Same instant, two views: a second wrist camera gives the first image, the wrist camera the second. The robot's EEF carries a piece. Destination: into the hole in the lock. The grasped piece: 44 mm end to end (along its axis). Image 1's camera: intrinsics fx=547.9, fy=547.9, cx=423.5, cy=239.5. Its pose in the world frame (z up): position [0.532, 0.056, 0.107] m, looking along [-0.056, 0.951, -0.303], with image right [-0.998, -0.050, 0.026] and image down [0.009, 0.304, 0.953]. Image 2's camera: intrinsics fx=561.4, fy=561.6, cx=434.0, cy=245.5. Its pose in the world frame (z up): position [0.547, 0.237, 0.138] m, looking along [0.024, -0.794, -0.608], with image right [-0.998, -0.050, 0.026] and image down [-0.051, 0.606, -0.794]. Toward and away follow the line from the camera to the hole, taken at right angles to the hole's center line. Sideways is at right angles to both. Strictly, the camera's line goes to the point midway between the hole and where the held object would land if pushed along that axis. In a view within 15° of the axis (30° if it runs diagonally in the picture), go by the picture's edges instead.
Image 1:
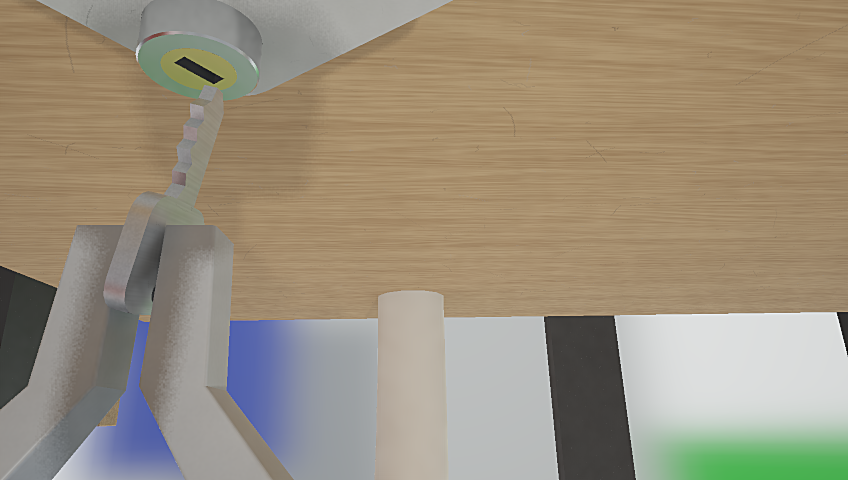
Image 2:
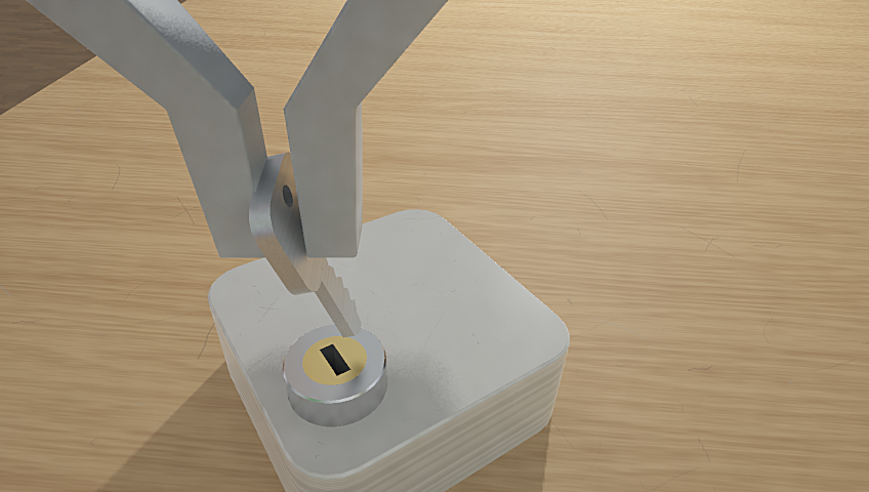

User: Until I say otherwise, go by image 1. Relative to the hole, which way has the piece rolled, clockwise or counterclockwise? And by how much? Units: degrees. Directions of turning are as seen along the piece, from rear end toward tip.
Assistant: 34 degrees clockwise

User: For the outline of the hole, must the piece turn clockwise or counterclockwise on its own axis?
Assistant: Counterclockwise

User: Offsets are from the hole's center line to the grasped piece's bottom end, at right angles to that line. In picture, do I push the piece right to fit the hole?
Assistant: No

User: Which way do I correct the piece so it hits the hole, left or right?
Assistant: left

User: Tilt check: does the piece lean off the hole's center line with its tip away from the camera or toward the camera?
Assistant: Toward

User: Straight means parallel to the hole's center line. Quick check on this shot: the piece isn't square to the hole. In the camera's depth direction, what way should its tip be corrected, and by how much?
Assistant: Away from the camera, 14°

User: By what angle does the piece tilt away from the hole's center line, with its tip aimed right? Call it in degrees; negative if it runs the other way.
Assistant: 11

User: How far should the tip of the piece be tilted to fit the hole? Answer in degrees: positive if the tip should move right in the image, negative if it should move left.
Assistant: -11°

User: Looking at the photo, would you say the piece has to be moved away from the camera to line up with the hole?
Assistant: Yes

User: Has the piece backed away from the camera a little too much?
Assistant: No
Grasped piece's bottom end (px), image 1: (213, 89)
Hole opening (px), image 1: (199, 70)
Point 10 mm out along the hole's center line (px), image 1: (194, 114)
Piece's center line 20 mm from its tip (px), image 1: (181, 186)
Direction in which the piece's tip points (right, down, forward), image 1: [0.24, -0.96, 0.15]
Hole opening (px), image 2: (334, 359)
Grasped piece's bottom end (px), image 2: (355, 328)
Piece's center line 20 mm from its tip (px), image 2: (321, 271)
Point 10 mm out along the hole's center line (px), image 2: (331, 328)
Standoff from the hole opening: 6.6 mm
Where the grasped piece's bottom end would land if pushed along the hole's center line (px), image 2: (357, 348)
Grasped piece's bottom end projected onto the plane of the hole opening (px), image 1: (216, 60)
